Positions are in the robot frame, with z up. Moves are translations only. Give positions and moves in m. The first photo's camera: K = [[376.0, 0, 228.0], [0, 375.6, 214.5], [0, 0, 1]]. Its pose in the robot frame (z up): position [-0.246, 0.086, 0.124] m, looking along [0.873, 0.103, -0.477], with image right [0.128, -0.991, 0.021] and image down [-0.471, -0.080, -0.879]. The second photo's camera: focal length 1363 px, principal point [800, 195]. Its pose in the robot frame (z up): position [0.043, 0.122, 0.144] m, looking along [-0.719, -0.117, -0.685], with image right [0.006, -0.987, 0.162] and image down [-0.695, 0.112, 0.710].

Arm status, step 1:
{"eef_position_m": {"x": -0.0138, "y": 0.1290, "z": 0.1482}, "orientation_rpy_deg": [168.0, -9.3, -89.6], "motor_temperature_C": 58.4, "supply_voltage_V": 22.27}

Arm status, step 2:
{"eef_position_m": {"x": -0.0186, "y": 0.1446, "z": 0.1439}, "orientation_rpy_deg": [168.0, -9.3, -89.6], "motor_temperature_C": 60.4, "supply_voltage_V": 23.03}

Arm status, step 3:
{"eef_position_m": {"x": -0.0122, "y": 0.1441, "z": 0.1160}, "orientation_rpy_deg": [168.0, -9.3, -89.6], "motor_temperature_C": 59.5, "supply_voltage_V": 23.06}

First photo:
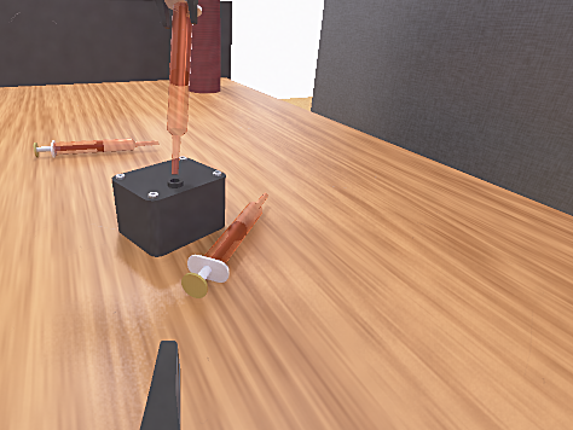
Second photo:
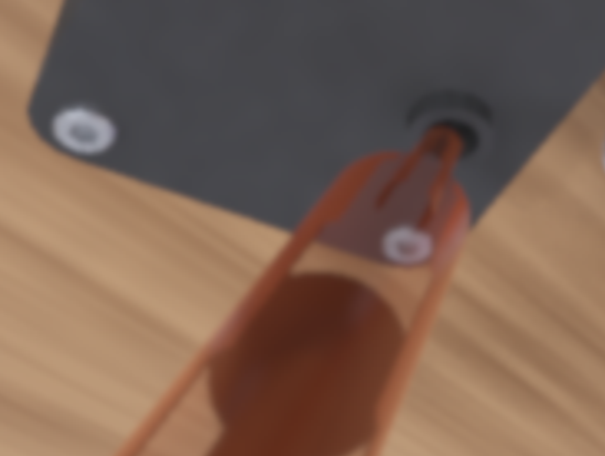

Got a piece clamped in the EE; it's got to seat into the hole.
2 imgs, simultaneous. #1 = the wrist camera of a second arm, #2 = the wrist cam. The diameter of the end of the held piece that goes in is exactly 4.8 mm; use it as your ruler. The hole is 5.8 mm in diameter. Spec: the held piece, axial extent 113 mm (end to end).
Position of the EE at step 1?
{"x": -0.0138, "y": 0.1290, "z": 0.1482}

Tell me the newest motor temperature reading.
59.5 C
